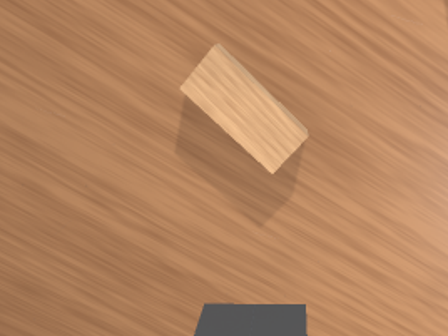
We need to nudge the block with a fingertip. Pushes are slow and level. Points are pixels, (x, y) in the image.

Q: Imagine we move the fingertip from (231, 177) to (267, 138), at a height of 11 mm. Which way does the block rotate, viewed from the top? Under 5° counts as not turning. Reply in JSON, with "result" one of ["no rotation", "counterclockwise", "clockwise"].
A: {"result": "counterclockwise"}
